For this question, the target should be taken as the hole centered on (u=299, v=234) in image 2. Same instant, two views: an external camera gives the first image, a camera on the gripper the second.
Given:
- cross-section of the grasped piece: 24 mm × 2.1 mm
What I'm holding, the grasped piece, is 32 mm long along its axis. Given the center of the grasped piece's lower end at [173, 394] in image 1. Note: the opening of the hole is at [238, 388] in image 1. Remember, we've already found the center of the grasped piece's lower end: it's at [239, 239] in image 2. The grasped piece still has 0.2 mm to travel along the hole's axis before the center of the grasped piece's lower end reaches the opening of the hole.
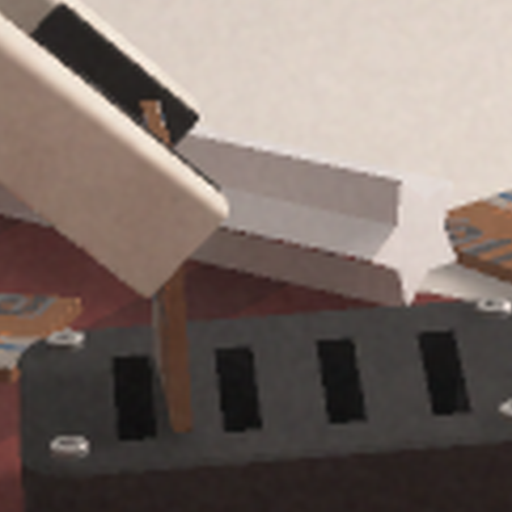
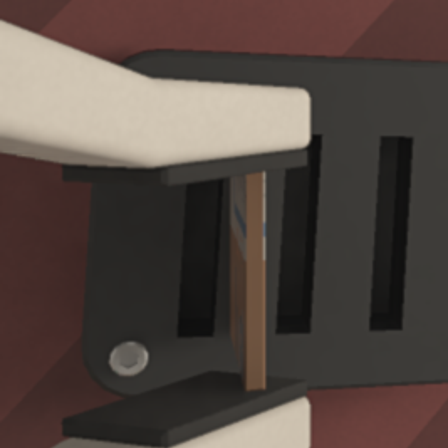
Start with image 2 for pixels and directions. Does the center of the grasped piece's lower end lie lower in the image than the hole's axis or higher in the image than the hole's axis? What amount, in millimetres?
lower, 0.2 mm
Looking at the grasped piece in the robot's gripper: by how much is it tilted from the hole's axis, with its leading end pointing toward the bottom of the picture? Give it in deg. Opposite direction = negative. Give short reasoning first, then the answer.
Leading end at [239, 239]
30 mm back along its center line: [254, 277]
If it were straight, that would be at [254, 277]
The difference has a component of 0.1 px toward the bottom of the picture
At about 9.07 px/mm, that's 0.1 / 9.07 = 0.0 mm
Its back end leans asin(0.0 / 30) = 0° that way
Final answer: 0
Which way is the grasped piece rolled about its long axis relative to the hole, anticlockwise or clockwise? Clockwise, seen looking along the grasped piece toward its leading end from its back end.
anticlockwise
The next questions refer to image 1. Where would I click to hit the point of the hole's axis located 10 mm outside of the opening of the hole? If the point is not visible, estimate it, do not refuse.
[233, 308]
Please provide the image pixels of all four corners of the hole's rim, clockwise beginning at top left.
[214, 348], [252, 345], [262, 429], [223, 433]
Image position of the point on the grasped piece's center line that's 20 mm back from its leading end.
[164, 232]
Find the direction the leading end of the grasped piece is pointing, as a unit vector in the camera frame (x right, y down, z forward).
[0.01, 0.96, 0.27]
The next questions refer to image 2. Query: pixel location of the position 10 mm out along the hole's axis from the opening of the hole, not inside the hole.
[306, 244]
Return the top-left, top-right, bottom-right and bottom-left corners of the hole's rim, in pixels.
[287, 133], [322, 134], [310, 333], [275, 334]
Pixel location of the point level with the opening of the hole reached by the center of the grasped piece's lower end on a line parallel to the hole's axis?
[239, 239]
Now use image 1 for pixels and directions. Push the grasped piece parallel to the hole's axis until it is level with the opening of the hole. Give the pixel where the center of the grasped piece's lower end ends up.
[173, 395]
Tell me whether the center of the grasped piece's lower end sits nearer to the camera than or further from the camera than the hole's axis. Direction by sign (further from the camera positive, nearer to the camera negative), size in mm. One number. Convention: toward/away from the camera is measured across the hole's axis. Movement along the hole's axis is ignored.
-0.8
